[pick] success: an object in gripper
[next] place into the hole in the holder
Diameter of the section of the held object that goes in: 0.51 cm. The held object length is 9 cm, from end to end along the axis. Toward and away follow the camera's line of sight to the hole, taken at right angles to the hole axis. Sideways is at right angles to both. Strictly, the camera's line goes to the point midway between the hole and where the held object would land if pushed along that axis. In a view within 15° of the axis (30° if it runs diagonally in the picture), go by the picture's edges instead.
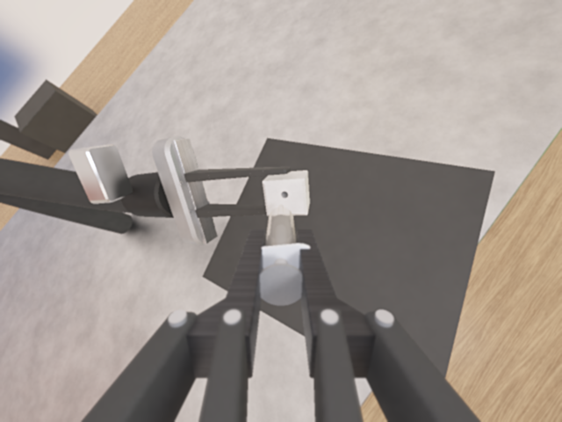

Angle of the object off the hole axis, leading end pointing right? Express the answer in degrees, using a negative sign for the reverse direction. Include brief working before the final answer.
Leading end at [280, 206]
50 mm back along its center line: [280, 238]
If it were straight, that would be at [265, 238]
The difference has a component of 13.7 px right
At about 1.76 px/mm, that's 13.7 / 1.76 = 7.8 mm
Its tail end leans asin(7.8 / 50) = 9° that way, so its leading end points left
Answer: -9
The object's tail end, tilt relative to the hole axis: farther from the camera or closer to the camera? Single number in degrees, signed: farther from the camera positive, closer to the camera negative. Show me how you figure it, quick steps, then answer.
Leading end at [280, 206]
50 mm back along its center line: [280, 238]
If it were straight, that would be at [265, 238]
The difference has a component of 6.3 px closer to the camera
At about 1.52 px/mm, that's 6.3 / 1.52 = 4.1 mm
Its tail end leans asin(4.1 / 50) = 5° that way, so its leading end points farther from the camera
Answer: -5
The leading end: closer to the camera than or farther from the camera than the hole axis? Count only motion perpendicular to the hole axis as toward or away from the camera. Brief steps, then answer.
Leading end at [280, 206], hole at [284, 194]
Gap along the axis ≈ 17.8 mm
Pushed straight in, it lands at [284, 199]
Its miss has a component of 4.1 px farther from the camera
Scale that way ≈ 1.11 px/mm
Offset = 4.1 / 1.11 = 3.7 mm
Answer: farther
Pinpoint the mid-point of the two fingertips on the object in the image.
[280, 244]
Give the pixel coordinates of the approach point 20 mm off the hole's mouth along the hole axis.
[280, 202]
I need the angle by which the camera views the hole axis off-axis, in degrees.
20°
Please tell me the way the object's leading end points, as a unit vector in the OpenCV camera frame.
[0.00, -0.37, 0.93]
